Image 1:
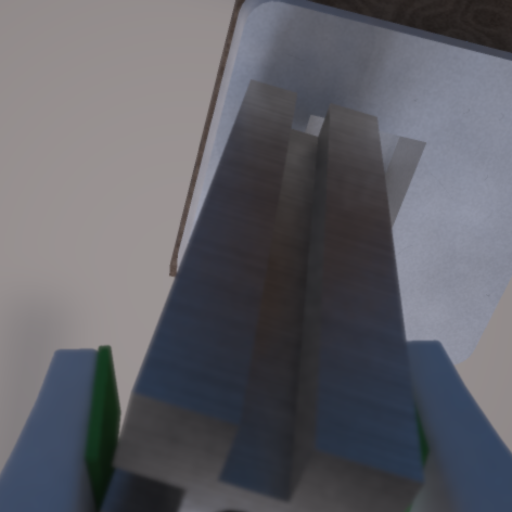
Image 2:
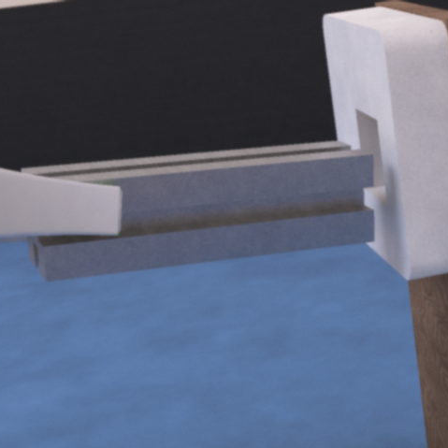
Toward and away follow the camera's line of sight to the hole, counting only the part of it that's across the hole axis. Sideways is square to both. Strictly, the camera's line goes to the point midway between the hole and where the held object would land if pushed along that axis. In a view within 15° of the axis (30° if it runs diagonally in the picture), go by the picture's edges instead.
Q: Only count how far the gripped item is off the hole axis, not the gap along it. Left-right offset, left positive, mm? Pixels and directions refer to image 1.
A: 9.2 mm
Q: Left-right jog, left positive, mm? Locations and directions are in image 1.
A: -9.2 mm
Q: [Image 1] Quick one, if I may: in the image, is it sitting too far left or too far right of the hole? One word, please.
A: left
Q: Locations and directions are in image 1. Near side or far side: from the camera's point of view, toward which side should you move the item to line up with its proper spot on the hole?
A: Far side
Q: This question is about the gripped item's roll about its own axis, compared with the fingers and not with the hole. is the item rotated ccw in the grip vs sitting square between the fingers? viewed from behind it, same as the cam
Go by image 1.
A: no
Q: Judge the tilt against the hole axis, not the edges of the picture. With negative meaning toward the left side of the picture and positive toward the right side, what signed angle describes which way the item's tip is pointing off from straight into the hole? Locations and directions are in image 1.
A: +10.7°
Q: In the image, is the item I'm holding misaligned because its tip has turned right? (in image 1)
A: Yes
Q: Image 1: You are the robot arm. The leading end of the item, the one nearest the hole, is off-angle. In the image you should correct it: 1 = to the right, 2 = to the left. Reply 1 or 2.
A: 2
